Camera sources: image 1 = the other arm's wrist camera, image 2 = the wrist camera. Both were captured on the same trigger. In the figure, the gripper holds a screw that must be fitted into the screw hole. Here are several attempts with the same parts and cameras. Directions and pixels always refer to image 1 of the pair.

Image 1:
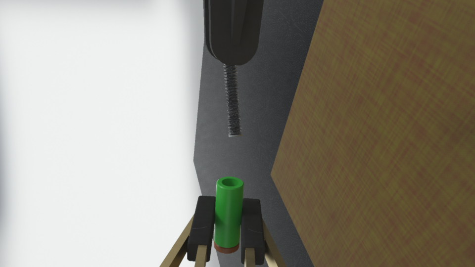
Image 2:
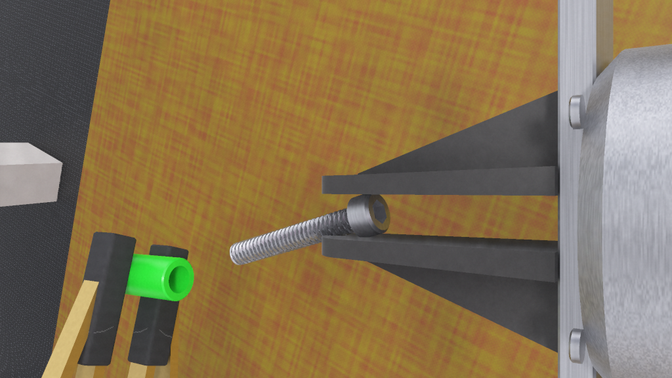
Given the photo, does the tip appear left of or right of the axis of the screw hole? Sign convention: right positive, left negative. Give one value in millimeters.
1.0
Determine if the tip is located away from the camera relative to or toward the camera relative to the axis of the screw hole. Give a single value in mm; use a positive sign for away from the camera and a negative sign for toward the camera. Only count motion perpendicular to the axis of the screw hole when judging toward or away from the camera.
8.0
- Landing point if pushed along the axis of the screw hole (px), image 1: (233, 174)
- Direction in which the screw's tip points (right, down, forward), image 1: [0.08, 0.99, 0.08]
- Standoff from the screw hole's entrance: 17.9 mm

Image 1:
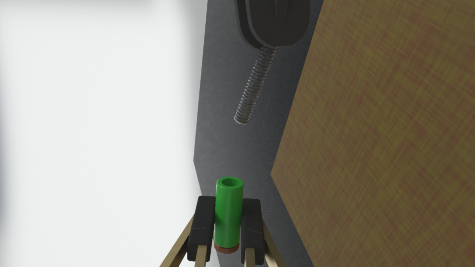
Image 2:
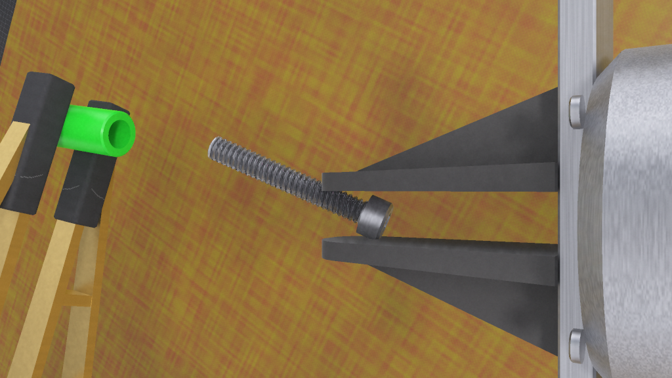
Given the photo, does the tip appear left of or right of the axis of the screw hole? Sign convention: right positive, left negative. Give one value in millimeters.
2.7
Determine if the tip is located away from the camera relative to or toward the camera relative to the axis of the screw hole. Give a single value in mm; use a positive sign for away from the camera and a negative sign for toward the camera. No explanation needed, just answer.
0.9
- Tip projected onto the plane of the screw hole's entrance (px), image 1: (236, 181)
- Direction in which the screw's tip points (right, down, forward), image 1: [-0.32, 0.81, 0.49]
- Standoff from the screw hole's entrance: 26.9 mm

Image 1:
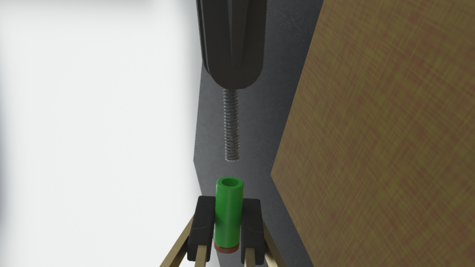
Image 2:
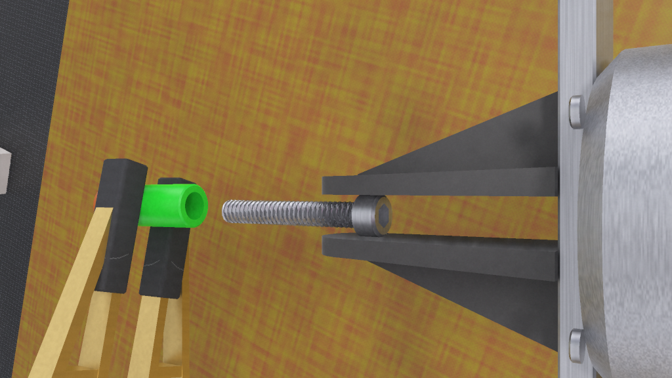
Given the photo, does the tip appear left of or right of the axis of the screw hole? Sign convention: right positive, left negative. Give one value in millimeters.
0.4
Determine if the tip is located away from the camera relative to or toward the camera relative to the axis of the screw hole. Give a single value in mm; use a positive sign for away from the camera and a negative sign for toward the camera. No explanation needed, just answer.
-1.3
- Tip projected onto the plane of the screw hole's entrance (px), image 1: (231, 183)
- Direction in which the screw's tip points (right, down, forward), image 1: [0.02, 0.94, 0.35]
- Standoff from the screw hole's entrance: 11.2 mm
